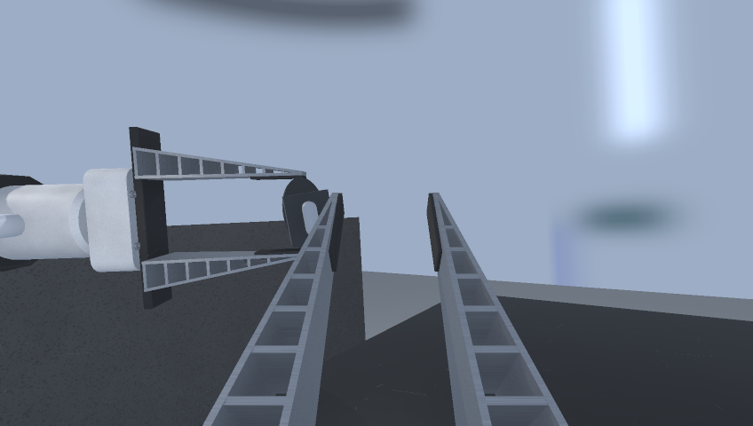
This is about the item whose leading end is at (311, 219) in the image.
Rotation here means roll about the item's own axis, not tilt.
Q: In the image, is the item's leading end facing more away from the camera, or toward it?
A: toward
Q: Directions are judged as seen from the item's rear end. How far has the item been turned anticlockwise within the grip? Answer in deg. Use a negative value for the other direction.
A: -8
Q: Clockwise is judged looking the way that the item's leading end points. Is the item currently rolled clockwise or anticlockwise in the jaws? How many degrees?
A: 8 degrees clockwise
